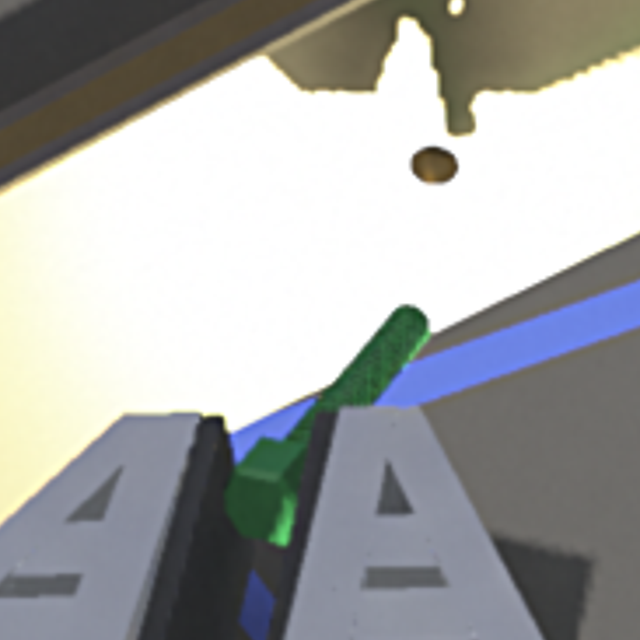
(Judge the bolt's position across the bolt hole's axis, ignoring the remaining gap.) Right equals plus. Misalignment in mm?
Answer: 1 mm

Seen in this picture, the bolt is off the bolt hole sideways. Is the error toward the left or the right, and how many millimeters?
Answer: Toward the right, 1 mm

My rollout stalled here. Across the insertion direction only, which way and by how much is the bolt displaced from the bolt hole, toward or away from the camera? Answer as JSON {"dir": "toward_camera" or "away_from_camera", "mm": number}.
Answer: {"dir": "away_from_camera", "mm": 4}

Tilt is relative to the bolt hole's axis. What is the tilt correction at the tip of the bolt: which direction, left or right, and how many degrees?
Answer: Left, 18°
